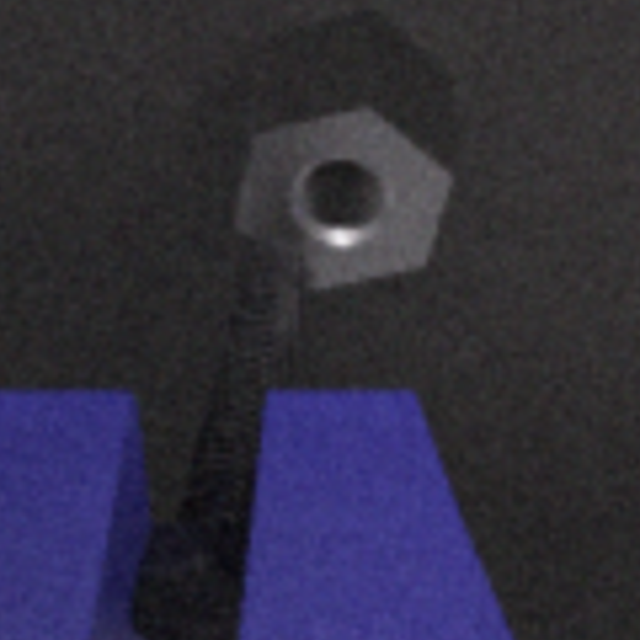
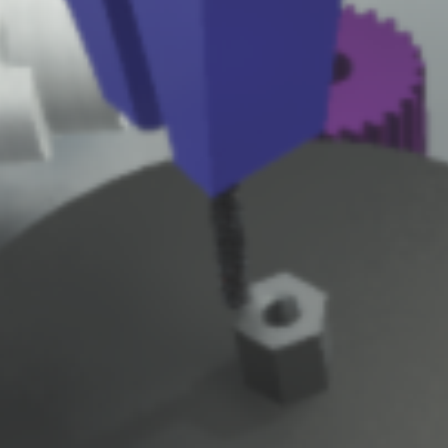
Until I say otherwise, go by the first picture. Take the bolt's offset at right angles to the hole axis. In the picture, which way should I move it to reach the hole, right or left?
right

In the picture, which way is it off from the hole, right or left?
left

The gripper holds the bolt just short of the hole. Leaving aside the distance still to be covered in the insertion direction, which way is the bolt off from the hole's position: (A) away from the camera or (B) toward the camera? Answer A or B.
A

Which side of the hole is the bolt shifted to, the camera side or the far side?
The far side, 4.2 mm.

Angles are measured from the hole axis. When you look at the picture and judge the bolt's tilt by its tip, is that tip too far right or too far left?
The tip is too far right.

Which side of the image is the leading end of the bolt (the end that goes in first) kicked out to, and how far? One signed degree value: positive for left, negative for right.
-4°

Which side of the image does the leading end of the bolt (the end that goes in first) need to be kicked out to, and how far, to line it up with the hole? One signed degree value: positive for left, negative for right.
4°

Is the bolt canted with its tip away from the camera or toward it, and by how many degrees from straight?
Tip away from the camera, 5°
